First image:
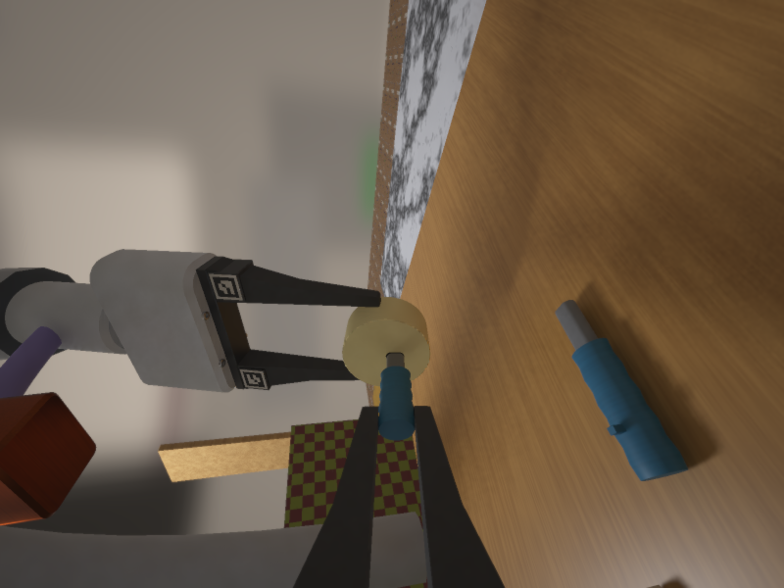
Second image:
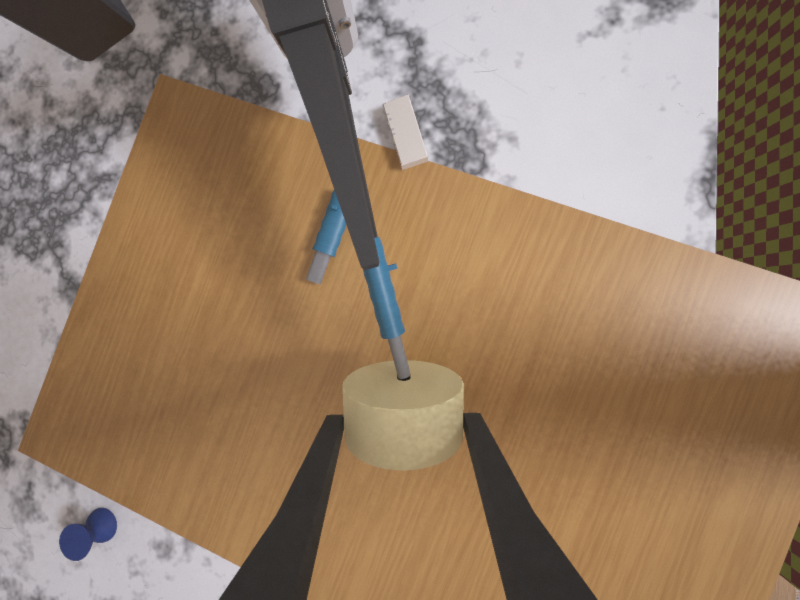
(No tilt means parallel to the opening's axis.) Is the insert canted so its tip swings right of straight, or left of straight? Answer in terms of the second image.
Right
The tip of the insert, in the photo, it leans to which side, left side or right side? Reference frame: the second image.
right
